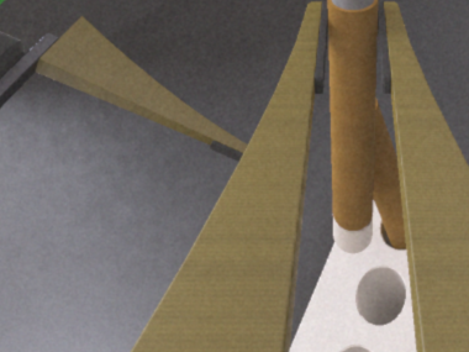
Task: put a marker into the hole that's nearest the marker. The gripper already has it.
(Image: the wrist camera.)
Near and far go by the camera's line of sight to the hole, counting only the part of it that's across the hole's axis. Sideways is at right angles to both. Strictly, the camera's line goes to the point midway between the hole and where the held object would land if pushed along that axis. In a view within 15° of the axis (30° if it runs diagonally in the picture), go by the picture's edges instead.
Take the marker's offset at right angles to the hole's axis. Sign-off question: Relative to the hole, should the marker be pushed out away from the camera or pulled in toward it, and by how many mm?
In toward the camera, 7.7 mm

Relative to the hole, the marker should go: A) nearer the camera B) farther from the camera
A

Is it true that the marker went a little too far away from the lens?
Yes

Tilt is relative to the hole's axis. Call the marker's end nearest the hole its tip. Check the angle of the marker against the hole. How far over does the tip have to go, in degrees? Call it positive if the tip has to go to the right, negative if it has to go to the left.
+15°

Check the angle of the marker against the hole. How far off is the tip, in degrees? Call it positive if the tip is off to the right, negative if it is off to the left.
-15°

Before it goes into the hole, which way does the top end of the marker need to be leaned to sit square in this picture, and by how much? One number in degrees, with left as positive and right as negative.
15°
